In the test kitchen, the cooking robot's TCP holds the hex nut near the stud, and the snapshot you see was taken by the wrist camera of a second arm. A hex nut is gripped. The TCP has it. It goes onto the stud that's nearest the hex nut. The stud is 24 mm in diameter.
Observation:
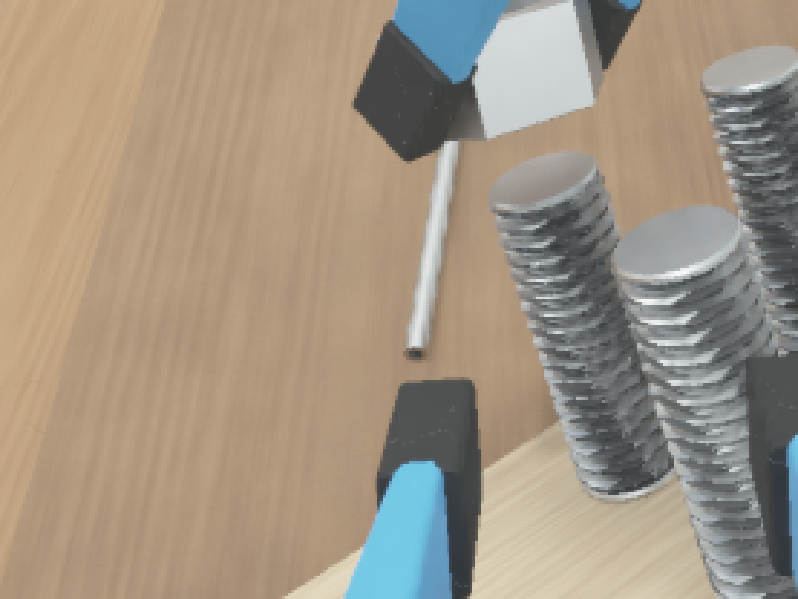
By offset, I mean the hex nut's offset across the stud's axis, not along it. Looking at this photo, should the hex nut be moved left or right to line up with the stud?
It should be moved right.
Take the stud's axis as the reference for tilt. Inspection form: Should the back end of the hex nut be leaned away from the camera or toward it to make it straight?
The back end should be leaned 7° toward the camera.
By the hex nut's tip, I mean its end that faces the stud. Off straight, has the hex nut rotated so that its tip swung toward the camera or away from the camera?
Toward the camera
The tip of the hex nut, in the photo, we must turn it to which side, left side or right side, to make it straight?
right
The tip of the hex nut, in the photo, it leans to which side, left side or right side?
left
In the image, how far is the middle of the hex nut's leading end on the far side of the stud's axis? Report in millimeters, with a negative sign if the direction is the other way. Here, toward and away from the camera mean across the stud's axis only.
+1
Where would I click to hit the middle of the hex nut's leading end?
(505, 110)
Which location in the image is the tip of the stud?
(542, 177)
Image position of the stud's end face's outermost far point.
(535, 157)
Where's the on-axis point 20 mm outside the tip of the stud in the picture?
(512, 85)
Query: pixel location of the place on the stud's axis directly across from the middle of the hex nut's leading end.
(519, 107)
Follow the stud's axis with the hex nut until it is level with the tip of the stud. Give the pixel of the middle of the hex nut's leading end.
(527, 179)
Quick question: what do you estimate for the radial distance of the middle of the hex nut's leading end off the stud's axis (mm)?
3 mm
